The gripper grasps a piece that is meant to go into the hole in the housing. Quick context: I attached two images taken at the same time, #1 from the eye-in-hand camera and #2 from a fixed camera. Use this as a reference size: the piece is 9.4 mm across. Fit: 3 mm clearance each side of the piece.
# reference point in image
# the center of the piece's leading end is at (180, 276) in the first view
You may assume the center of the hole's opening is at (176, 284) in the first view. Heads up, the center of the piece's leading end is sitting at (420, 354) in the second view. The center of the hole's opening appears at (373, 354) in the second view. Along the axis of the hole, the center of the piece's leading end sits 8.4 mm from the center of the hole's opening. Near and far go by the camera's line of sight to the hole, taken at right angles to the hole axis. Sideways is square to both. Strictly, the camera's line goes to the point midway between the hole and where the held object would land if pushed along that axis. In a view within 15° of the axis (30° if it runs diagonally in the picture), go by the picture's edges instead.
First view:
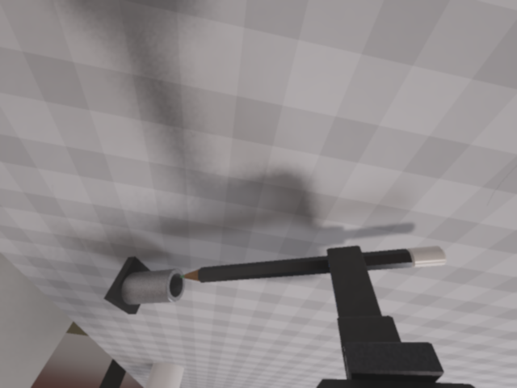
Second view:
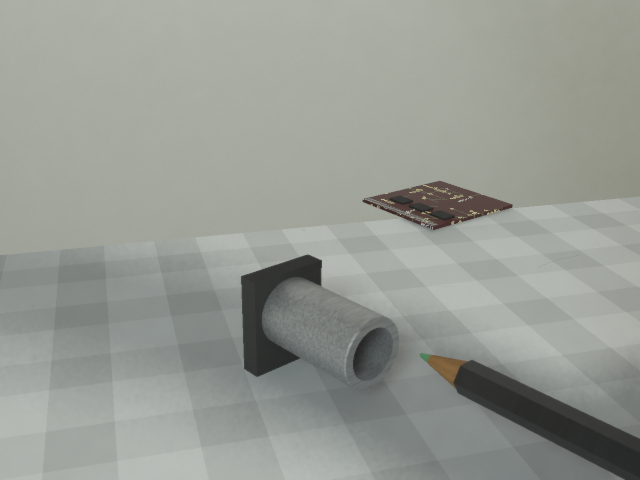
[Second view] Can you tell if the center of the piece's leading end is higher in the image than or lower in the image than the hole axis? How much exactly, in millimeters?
higher, 5.7 mm

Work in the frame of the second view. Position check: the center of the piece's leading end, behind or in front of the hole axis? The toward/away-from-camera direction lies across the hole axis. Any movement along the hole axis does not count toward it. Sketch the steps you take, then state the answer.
The second view: leading end at (420, 354), hole at (373, 354)
The first view: leading end at (180, 276), hole at (176, 284)
Let g be the gap along the axis, d the offset away from the second view's camera, and s the offset downward in the second view
s ≈ -5.7 mm
In the second view it looks 11.3 mm out along the axis: 0.8 g + 0.6 d + 0.01 s = 11.3
In the first view it looks -4.8 mm across the axis (down is positive): -0.91 d - 0.41 s = -4.8
Solving: g = 8.3 mm, d = 7.8 mm
Final answer: behind

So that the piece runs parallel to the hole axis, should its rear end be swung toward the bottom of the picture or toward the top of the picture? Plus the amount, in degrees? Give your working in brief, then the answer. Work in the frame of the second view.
Leading end at (420, 354)
50 mm back along its center line: (588, 437)
If it were straight, that would be at (588, 437)
The difference has a component of 0.0 px toward the bottom of the picture
At about 4.44 px/mm, that's 0.0 / 4.44 = 0.0 mm
Its rear end leans asin(0.0 / 50) = 0° that way
Final answer: 0°
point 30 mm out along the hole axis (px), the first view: (216, 282)
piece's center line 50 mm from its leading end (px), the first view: (253, 270)
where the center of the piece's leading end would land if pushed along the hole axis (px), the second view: (397, 343)
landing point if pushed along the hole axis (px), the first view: (169, 277)

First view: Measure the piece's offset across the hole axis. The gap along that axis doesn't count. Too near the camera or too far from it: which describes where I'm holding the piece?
Too near the camera.

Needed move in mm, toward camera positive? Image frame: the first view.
-8.3 mm
